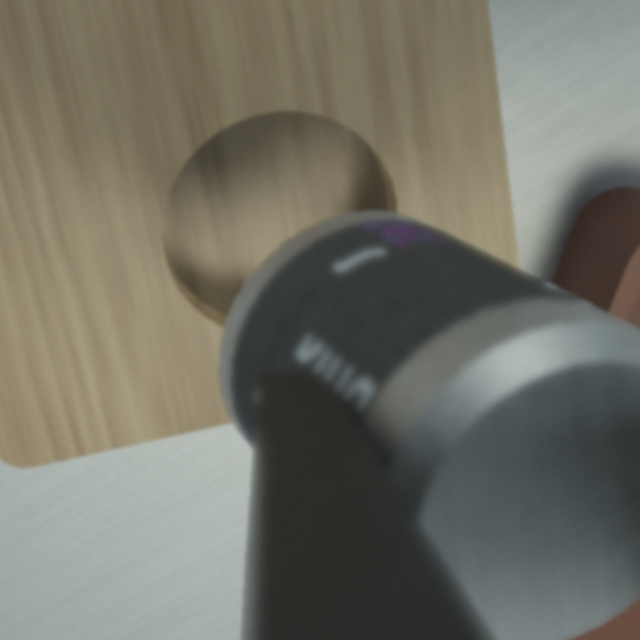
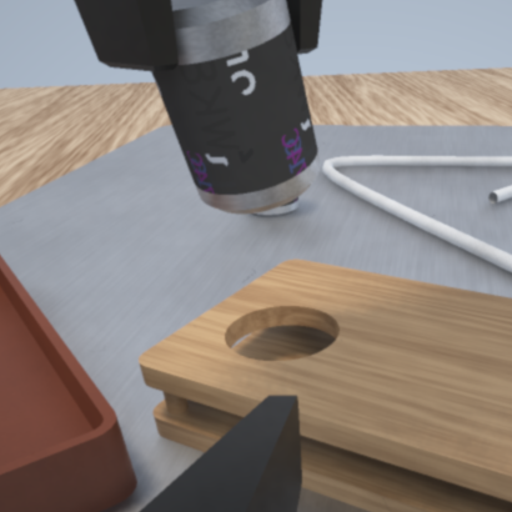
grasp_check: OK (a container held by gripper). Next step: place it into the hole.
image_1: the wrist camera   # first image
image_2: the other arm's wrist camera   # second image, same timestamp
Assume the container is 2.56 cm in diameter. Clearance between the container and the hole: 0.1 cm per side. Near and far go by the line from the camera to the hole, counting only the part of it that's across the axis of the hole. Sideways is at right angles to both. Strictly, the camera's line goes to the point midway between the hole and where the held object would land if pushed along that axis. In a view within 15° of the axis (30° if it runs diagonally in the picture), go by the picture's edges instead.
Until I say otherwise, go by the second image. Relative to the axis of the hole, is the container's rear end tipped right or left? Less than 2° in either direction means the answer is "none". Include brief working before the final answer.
Leading end at [262, 186]
30 mm back along its center line: [212, 19]
If it were straight, that would be at [243, 10]
The difference has a component of 30.9 px left
At about 5.86 px/mm, that's 30.9 / 5.86 = 5.3 mm
Its rear end leans asin(5.3 / 30) = 10° that way, so its leading end points right
Answer: Left
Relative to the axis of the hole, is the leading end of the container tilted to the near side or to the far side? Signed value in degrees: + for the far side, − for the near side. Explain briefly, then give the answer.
If it were straight, the container would be seen about 75° from end-on
It's seen about 65° from end-on
Its rear end leans 75 - 65 = 10° to the near side, so its leading end points to the far side
Answer: 10
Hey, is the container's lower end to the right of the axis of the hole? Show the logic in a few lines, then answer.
Leading end at [262, 186], hole at [282, 331]
Gap along the axis ≈ 33.9 mm
Pushed straight in, it lands at [277, 331]
Its miss has a component of 4.8 px left
Scale that way ≈ 4.18 px/mm
Offset = 4.8 / 4.18 = 1.1 mm
Answer: No
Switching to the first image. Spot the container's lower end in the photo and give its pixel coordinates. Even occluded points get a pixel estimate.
[341, 340]
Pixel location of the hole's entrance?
[279, 228]
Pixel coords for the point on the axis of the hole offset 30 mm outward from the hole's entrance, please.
[326, 317]
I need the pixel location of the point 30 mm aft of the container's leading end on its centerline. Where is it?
[528, 482]
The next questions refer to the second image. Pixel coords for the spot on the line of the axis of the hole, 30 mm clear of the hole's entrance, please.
[269, 205]
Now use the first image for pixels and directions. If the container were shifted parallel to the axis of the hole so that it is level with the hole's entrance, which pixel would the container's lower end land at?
[285, 235]
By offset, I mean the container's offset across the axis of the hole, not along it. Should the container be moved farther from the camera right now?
No
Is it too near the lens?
No
